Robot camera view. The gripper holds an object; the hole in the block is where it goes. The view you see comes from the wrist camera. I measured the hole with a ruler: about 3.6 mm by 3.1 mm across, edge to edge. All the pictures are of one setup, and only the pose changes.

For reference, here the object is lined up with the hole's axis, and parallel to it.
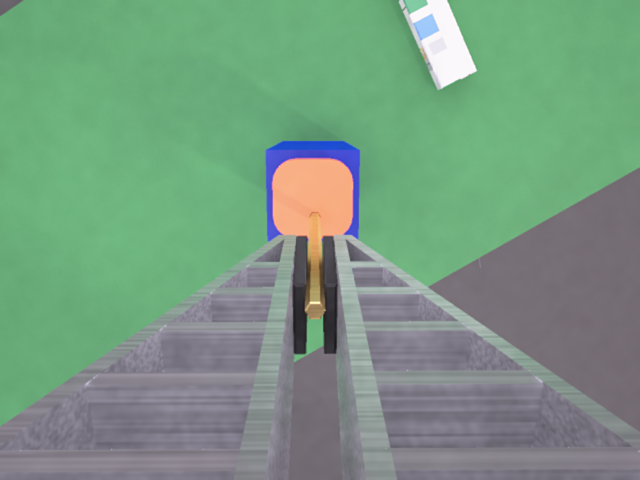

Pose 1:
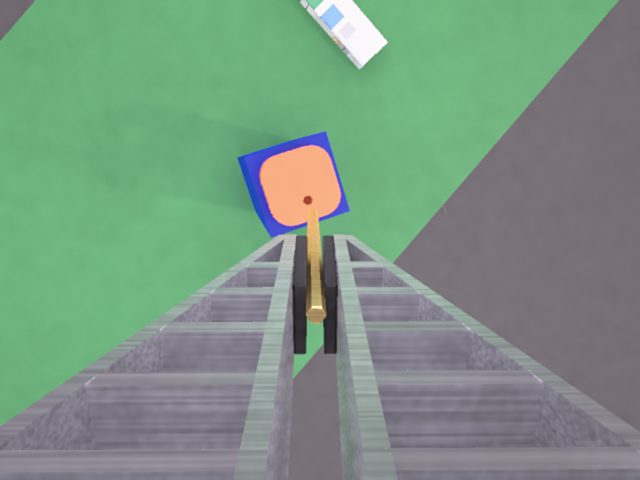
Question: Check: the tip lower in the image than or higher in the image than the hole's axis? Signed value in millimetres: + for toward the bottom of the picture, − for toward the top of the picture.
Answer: +2.6
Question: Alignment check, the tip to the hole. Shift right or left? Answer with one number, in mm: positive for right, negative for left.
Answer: +1.1
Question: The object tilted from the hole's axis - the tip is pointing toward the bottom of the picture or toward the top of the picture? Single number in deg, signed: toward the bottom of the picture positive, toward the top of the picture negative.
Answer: -5
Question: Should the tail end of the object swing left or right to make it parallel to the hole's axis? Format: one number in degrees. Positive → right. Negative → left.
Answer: +9

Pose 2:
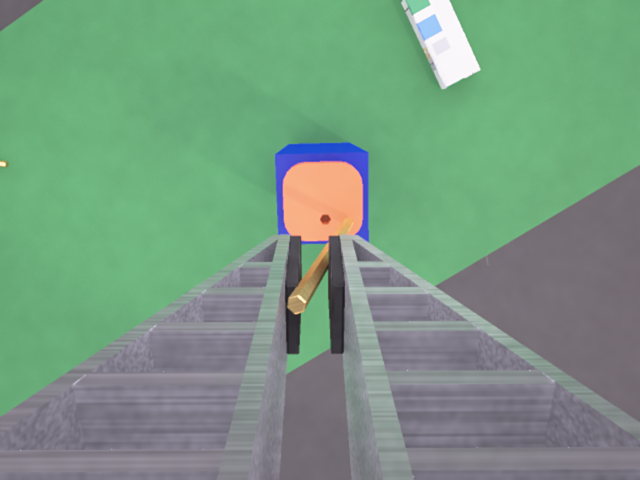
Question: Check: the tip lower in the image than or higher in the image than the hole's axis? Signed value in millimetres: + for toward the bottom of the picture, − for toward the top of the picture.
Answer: +0.5
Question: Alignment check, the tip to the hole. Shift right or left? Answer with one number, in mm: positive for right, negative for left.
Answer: -7.1
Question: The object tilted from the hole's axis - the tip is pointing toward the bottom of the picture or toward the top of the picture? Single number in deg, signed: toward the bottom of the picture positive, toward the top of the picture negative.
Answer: +2
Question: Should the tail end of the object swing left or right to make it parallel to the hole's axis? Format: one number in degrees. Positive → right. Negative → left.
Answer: +9

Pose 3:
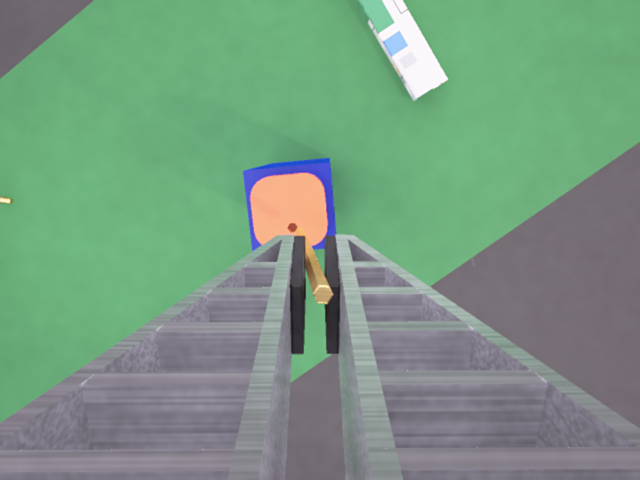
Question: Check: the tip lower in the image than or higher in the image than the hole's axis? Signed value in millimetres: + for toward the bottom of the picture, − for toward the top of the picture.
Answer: -0.5
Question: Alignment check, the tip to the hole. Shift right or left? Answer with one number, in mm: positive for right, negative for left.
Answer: -3.1
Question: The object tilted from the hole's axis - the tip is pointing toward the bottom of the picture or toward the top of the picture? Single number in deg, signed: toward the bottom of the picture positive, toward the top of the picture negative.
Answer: +2
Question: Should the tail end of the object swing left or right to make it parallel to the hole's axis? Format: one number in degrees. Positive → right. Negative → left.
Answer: -6

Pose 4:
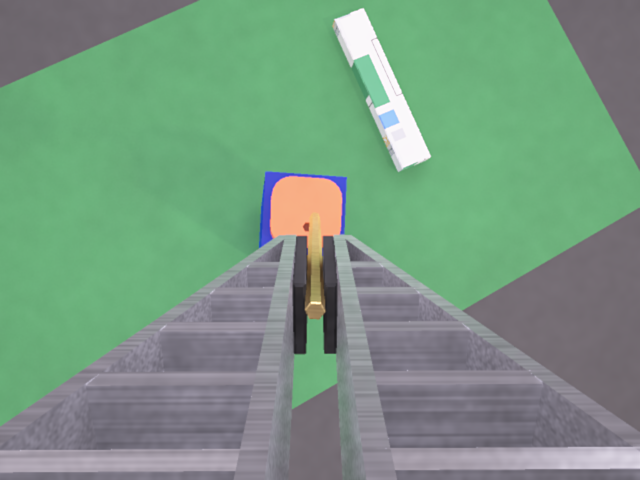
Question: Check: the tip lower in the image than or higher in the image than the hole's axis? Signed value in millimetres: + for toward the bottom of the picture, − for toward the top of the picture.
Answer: -1.1
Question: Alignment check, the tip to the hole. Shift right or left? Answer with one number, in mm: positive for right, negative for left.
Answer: -0.1
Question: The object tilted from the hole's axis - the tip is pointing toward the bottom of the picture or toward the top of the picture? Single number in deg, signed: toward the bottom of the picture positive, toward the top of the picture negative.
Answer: -17
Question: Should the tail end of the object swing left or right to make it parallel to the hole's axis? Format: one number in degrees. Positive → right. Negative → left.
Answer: +6

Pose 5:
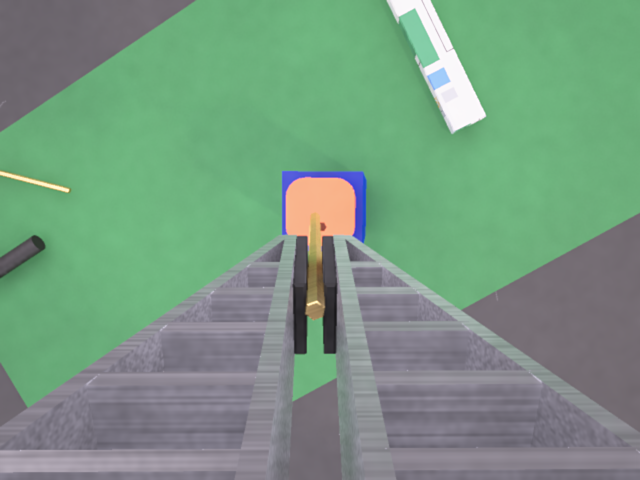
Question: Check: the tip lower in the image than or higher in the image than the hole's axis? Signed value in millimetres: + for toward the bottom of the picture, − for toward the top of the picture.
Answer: -4.4
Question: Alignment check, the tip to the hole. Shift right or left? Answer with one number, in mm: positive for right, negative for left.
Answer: -0.3
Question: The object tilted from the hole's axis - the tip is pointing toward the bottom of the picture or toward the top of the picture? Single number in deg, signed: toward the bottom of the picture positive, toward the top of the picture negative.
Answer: -8
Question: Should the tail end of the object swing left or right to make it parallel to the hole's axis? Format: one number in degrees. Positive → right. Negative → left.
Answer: -6

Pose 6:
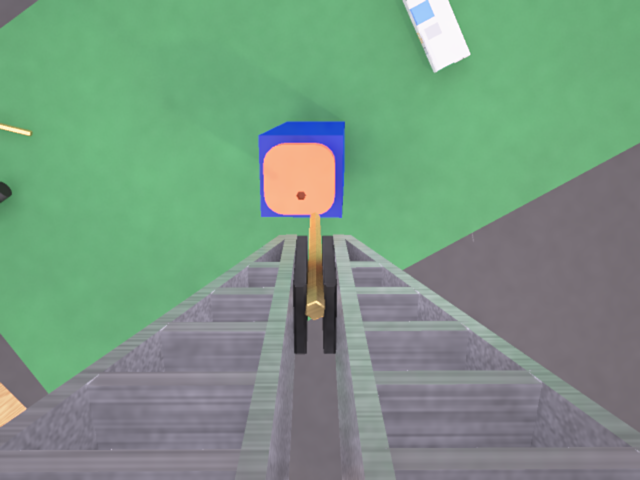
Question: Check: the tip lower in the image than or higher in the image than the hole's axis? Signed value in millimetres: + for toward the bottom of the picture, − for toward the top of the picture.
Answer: +2.5
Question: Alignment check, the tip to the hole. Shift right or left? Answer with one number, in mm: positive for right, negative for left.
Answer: -6.1
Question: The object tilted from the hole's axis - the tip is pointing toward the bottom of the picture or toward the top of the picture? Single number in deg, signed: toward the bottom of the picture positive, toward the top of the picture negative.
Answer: +3
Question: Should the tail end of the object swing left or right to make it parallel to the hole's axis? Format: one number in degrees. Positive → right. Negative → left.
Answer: -4

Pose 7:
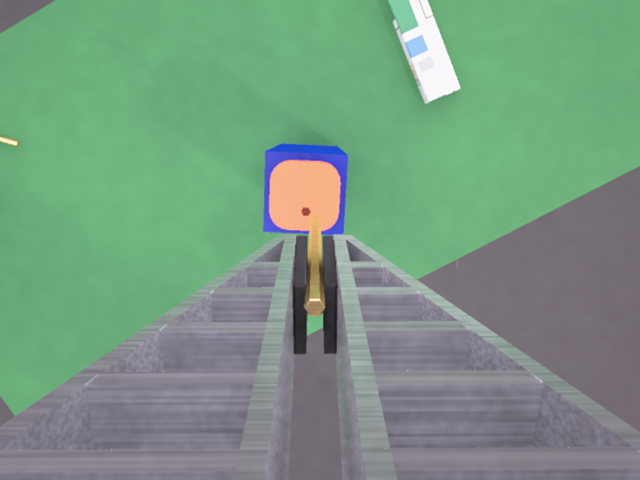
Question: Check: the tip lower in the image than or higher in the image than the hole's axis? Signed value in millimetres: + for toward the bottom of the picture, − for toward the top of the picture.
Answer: -1.1
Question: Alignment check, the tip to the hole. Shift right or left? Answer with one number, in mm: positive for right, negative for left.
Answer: -3.3
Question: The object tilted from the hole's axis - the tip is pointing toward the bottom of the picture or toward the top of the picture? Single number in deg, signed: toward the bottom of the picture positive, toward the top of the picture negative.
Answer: +1
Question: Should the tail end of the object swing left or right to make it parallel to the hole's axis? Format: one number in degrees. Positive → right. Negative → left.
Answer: 0
